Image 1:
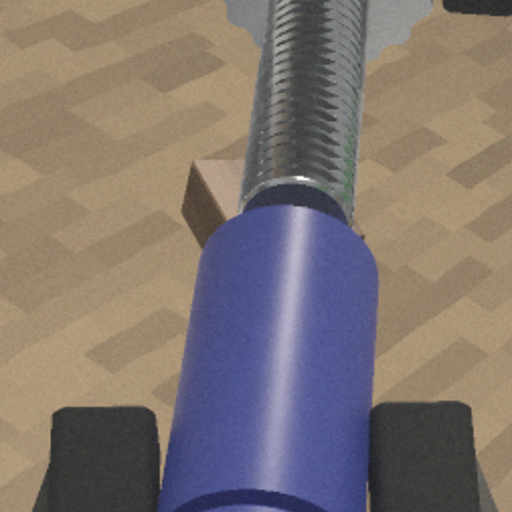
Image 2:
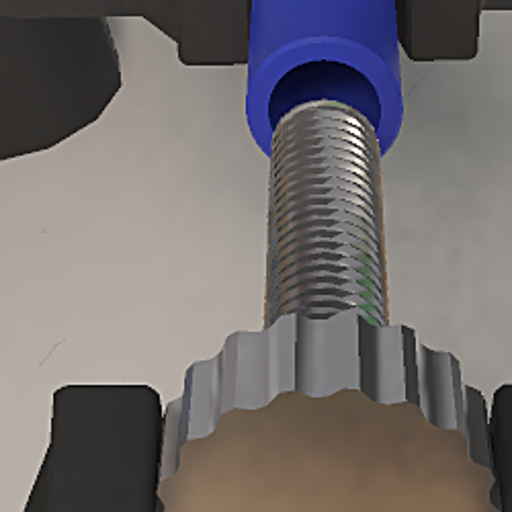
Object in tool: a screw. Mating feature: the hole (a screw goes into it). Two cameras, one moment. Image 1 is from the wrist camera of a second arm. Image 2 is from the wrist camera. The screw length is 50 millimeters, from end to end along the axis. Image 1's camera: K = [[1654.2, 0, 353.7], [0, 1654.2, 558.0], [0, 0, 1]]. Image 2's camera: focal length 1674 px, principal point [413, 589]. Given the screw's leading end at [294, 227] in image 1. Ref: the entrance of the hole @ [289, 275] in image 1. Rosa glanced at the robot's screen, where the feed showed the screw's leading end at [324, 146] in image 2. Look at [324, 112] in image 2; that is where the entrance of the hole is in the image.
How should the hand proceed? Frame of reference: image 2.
It's lined up and straight, so guide it straight in.
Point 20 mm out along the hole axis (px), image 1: [305, 129]
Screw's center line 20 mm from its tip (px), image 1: [309, 89]
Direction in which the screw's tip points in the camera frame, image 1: [-0.05, 0.76, -0.65]
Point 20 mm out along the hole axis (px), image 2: [325, 231]
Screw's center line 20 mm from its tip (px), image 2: [326, 273]
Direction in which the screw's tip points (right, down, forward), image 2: [-0.04, -0.71, 0.71]
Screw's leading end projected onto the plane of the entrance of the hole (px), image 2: [324, 112]
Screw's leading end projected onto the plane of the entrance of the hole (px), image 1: [289, 275]
